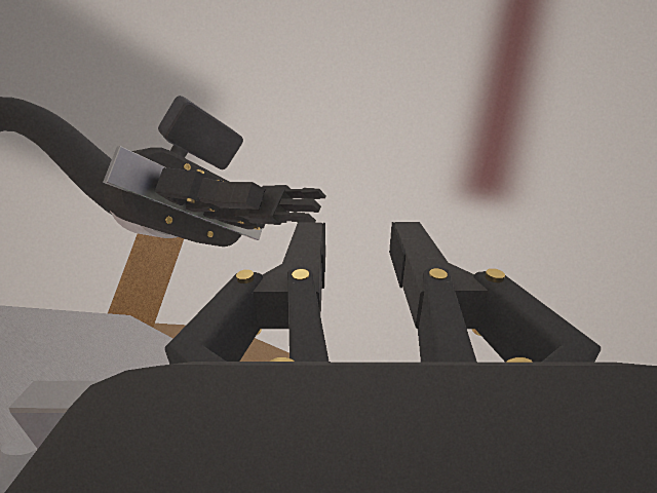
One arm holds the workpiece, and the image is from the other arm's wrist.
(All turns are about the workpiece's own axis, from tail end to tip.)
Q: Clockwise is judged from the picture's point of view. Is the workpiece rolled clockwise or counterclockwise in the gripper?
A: Clockwise
